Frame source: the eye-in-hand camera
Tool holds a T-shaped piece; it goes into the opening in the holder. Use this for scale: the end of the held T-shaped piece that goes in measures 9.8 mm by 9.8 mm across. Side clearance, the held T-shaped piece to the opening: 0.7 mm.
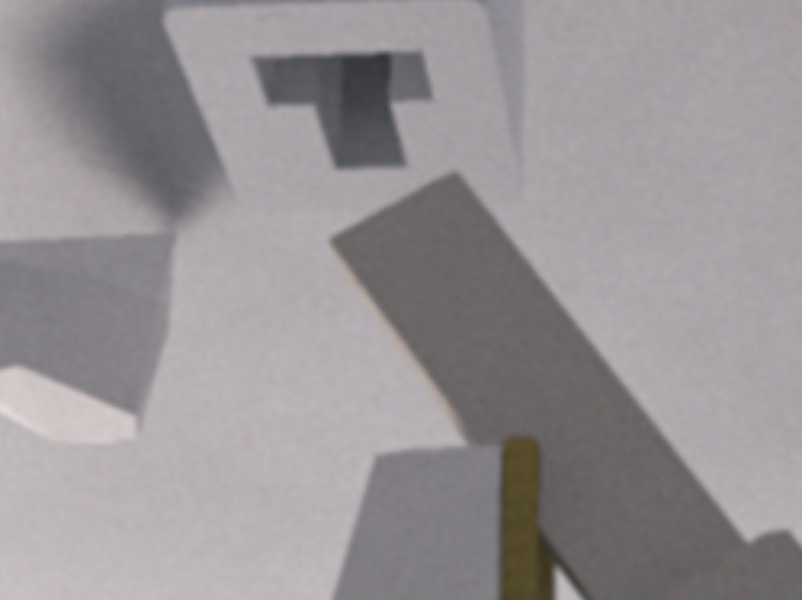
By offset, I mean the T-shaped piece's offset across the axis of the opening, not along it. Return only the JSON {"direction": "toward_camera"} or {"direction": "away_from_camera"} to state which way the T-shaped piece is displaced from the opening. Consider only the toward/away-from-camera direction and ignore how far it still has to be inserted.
{"direction": "away_from_camera"}
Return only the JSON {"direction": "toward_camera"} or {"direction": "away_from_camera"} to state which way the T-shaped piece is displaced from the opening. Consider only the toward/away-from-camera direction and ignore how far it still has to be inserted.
{"direction": "away_from_camera"}
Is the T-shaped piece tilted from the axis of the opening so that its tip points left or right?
Left
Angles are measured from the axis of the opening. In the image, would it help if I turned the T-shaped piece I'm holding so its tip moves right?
Yes
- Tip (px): [400, 242]
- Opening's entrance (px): [355, 113]
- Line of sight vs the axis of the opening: 49°
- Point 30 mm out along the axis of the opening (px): [333, 496]
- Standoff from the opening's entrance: 8.9 mm
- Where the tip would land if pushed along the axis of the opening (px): [405, 138]
